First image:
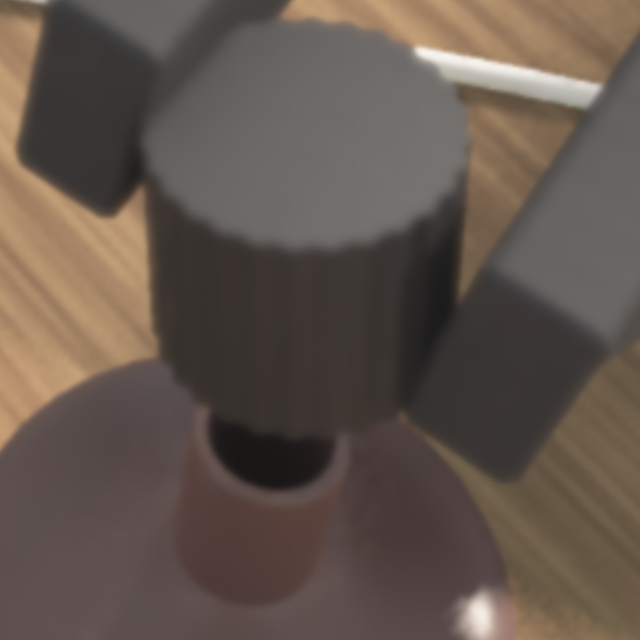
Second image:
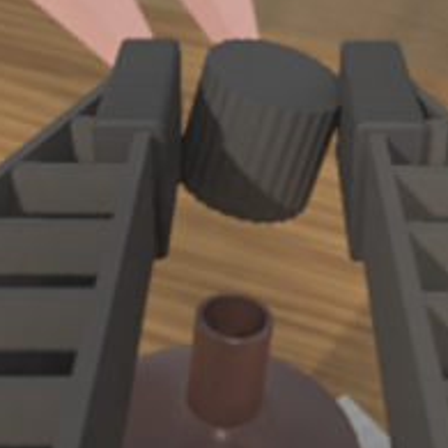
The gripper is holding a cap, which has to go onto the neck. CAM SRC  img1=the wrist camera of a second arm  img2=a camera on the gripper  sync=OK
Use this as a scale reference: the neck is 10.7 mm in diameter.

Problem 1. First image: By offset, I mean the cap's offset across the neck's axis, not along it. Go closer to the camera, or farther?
Farther.
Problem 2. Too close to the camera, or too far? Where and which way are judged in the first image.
Too close.
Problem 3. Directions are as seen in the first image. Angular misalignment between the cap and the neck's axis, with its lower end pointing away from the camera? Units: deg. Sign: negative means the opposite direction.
-4.6
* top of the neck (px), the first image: [271, 433]
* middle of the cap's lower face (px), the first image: [301, 317]
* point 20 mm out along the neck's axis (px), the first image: [313, 262]
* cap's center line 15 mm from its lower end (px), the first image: [303, 141]
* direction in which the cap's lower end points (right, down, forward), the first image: [0.11, 0.75, 0.65]
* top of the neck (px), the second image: [234, 316]
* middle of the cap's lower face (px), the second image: [242, 180]
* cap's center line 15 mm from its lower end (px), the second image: [275, 81]
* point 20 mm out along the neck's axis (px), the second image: [251, 189]
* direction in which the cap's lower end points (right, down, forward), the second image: [-0.28, 0.85, 0.44]
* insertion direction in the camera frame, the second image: [-0.12, 0.89, 0.43]
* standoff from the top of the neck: 19.1 mm
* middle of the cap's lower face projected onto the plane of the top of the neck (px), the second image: [227, 300]
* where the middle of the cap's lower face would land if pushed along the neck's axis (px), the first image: [262, 477]
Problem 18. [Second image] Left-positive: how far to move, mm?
-1.3 mm
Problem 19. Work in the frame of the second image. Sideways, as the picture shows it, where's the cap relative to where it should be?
Too far left
